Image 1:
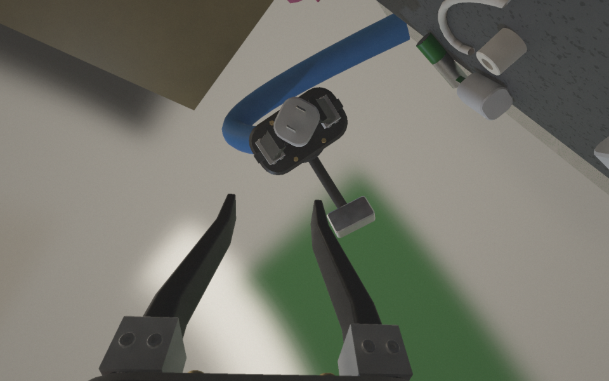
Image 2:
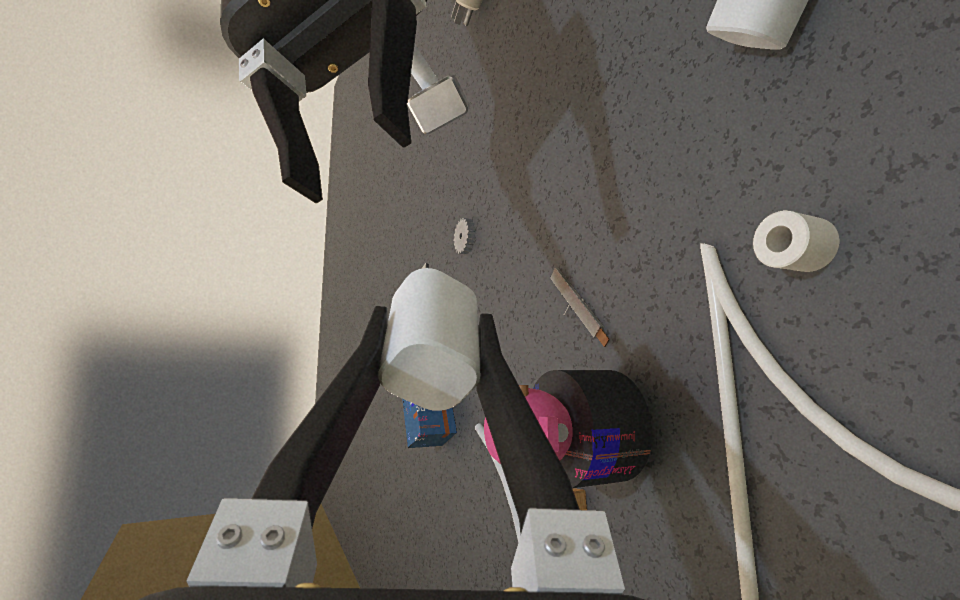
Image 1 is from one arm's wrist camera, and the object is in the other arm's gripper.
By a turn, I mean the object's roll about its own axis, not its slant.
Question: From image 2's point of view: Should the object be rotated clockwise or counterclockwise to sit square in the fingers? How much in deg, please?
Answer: Counterclockwise, 29°
